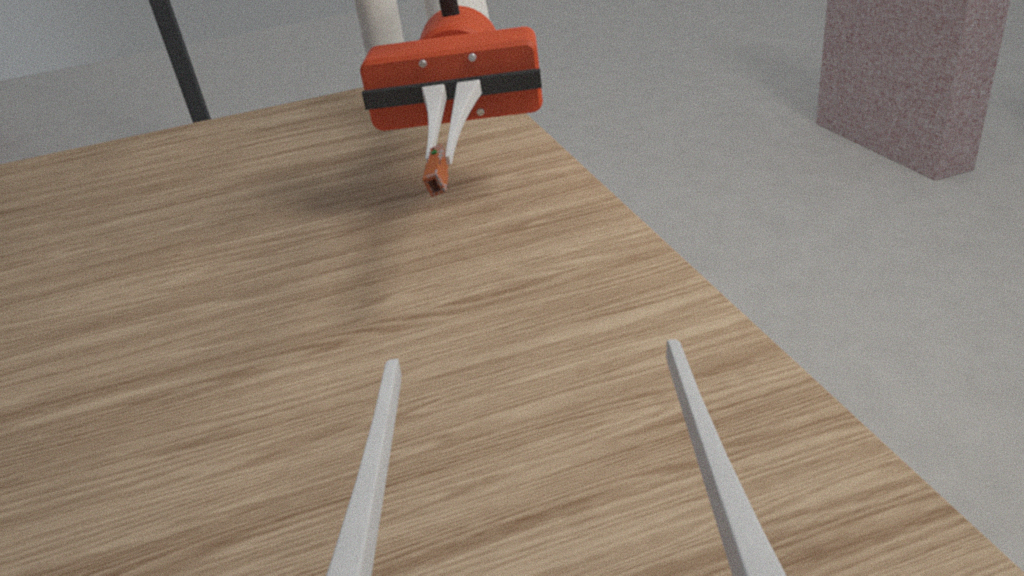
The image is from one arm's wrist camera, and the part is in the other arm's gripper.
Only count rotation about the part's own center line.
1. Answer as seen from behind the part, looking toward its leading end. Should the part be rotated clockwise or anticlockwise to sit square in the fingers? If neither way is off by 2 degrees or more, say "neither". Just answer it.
Anticlockwise
